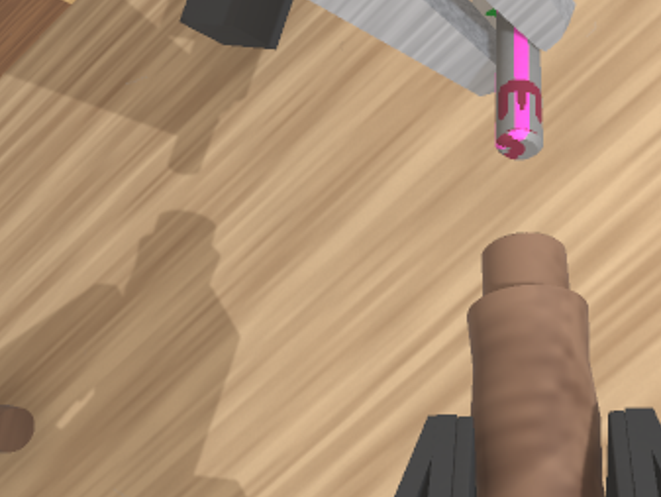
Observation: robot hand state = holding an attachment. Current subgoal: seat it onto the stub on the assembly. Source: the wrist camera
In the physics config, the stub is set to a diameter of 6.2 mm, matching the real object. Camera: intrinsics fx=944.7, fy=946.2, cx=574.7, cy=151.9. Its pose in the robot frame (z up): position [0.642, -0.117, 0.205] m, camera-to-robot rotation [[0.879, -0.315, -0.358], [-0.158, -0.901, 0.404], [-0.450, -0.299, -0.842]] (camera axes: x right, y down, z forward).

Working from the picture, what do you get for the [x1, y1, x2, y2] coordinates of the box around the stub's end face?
[501, 138, 537, 160]
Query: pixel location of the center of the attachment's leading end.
[523, 253]
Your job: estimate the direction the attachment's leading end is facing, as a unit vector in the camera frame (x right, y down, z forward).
[-0.09, -0.80, 0.59]
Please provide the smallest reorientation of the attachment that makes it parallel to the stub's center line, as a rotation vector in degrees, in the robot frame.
[-1, -1, -2]
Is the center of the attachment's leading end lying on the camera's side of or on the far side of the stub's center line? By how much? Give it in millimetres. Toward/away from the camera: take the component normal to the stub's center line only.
6.6 mm to the far side
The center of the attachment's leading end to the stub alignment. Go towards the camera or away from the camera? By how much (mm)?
6.6 mm towards
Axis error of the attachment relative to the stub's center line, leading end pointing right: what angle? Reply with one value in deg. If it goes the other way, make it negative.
-2.6
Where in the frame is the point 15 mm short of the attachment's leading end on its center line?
[531, 363]
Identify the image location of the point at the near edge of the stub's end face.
[519, 138]
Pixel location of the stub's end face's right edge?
[537, 149]
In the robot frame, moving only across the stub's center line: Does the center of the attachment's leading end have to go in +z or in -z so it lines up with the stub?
+z
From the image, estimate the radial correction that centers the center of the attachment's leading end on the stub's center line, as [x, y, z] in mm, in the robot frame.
[3.0, 1.4, 5.7]
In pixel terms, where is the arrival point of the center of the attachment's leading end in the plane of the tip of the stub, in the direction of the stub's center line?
[522, 178]
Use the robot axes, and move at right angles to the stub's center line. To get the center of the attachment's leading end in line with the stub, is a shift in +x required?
yes
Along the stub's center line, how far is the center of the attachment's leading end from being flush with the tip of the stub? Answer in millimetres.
11.6 mm
